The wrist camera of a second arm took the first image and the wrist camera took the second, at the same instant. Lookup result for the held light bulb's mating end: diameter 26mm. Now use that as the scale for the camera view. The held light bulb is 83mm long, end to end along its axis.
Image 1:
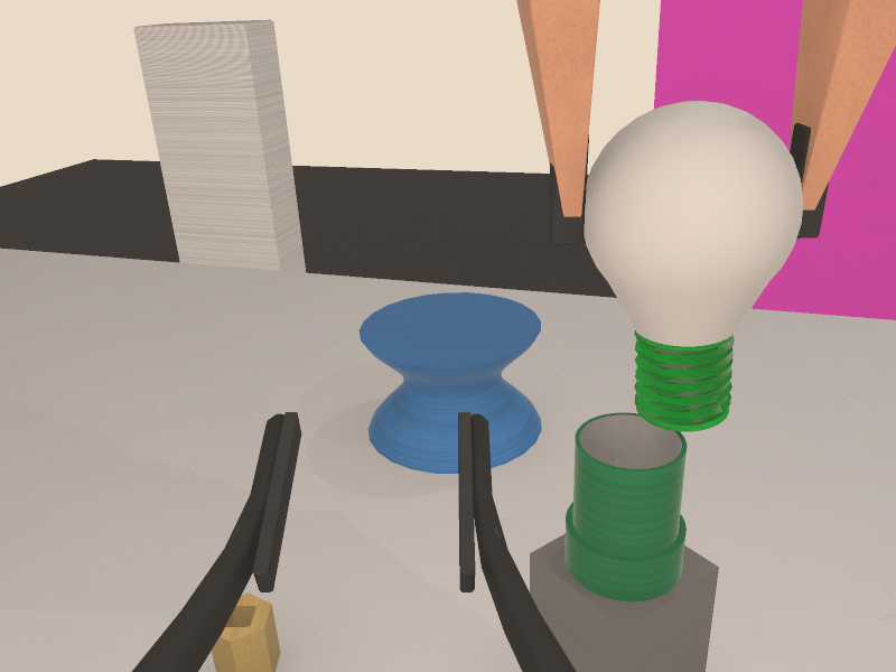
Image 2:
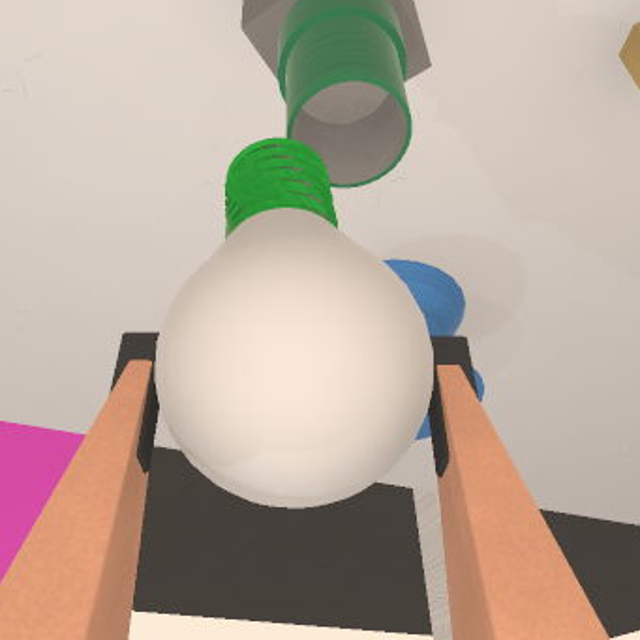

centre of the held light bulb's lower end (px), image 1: [681, 408]
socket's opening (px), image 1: [630, 440]
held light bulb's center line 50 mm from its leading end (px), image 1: [686, 238]
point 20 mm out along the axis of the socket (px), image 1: [634, 374]
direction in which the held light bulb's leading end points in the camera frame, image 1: [0.10, 0.90, 0.43]
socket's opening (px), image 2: [348, 136]
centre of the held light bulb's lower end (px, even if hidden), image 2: [276, 181]
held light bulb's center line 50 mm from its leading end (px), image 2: [291, 339]
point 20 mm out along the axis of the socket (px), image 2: [355, 191]
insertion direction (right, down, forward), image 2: [-0.01, -0.82, 0.57]
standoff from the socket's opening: 3 mm
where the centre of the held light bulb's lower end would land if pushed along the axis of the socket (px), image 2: [276, 175]
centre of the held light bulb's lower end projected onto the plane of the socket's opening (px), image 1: [680, 416]
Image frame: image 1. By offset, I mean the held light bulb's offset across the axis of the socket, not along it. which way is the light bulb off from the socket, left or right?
right
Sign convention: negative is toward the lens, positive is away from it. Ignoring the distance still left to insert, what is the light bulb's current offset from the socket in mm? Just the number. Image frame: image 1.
15
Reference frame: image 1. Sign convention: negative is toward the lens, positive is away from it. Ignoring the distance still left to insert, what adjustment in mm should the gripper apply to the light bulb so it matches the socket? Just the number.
-15
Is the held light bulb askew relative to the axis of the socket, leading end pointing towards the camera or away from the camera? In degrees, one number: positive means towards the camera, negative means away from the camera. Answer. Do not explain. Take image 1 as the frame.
-2
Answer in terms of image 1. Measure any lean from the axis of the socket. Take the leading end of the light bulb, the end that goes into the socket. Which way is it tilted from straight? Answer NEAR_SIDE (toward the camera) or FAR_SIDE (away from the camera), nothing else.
FAR_SIDE
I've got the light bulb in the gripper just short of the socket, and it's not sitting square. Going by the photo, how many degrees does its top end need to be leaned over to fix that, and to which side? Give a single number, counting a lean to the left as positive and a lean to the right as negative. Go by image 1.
-3°
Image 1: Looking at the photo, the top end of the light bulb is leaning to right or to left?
left
